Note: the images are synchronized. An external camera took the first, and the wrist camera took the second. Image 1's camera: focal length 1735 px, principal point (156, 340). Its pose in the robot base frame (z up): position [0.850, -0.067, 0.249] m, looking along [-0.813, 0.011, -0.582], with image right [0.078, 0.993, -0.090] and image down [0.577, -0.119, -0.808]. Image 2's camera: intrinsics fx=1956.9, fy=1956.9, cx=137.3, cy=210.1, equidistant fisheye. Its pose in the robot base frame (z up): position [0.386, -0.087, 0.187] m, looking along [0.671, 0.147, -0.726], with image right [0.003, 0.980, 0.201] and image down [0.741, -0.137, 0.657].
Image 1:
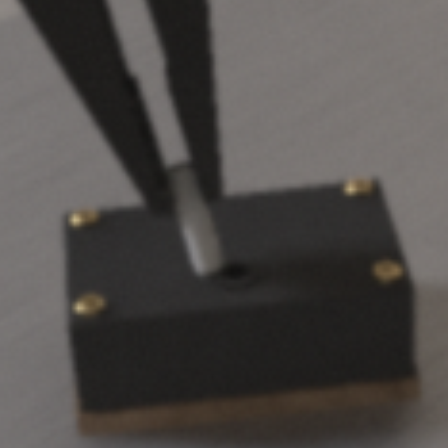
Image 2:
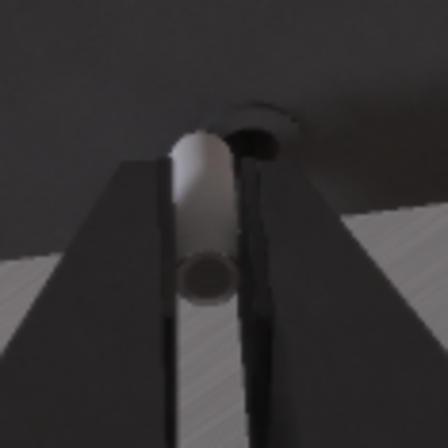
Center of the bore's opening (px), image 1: (234, 270)
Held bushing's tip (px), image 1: (210, 266)
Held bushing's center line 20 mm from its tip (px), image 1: (184, 186)
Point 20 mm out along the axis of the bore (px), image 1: (228, 194)
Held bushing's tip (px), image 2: (200, 159)
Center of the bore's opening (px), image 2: (246, 154)
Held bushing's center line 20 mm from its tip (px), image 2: (206, 254)
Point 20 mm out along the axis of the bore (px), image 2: (293, 280)
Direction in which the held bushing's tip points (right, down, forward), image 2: [0.00, -0.49, 0.87]
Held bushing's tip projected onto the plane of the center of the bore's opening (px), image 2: (198, 153)
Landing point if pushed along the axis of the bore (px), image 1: (210, 270)
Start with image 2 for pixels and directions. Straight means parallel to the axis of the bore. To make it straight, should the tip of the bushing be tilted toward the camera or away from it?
The tip should be tilted 16° toward the camera.
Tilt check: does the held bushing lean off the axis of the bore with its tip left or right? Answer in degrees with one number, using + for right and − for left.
7
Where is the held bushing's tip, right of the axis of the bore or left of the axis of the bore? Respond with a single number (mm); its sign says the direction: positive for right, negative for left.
-4.8
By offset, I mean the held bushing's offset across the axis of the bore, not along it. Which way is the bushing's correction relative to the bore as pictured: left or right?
Right
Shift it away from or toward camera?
Away
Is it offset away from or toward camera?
Toward
